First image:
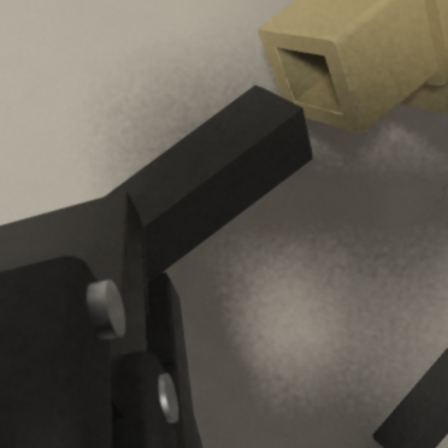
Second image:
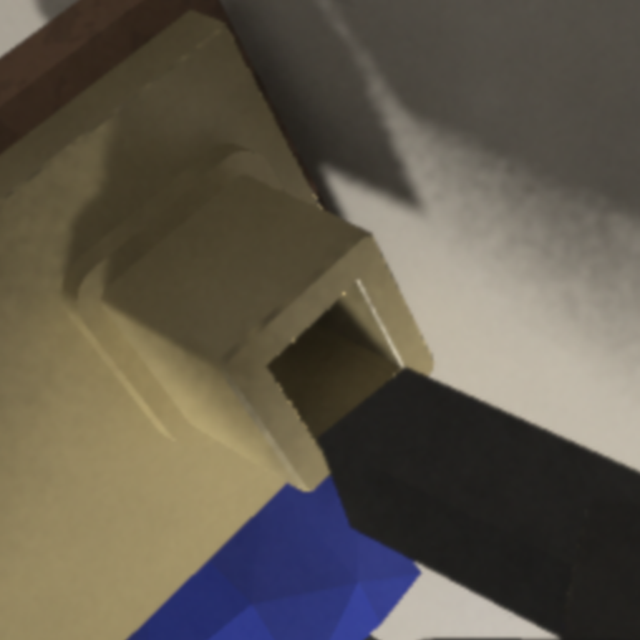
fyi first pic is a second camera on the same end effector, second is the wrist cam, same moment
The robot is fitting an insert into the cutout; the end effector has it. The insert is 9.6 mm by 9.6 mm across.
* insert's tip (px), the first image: (287, 119)
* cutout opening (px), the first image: (308, 80)
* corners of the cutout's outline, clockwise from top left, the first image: (275, 48), (324, 56), (342, 114), (294, 101)
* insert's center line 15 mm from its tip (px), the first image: (205, 180)
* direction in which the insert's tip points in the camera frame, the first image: [0.80, -0.59, 0.07]
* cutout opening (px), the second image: (339, 366)
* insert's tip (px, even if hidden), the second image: (372, 444)
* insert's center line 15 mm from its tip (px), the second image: (517, 516)
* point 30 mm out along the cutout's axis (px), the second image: (616, 514)
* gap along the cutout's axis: 8.5 mm
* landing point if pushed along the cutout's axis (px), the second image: (300, 405)
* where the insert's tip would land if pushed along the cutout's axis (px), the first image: (330, 84)
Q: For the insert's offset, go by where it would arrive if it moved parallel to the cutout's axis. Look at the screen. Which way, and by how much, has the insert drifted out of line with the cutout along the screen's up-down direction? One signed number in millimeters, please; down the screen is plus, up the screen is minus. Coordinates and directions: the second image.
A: +4.2 mm
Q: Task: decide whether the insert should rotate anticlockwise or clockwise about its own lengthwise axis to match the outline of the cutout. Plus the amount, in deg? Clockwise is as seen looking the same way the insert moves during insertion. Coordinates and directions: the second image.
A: 10° anticlockwise
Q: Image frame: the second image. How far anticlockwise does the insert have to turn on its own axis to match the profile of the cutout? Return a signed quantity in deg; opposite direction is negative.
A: +10
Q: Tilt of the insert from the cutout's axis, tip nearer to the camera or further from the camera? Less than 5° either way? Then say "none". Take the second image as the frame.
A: none
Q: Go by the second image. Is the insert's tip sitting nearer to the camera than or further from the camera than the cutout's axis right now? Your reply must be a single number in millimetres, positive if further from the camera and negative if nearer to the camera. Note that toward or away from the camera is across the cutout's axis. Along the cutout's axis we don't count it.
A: -1.6
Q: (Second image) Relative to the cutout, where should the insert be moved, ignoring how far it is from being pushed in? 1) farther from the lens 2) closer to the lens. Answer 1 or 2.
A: 1
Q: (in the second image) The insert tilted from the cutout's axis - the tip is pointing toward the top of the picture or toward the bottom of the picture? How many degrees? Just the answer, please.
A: 2° down
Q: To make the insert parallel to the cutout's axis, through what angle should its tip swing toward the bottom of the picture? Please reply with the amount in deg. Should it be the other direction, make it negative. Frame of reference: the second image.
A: -2
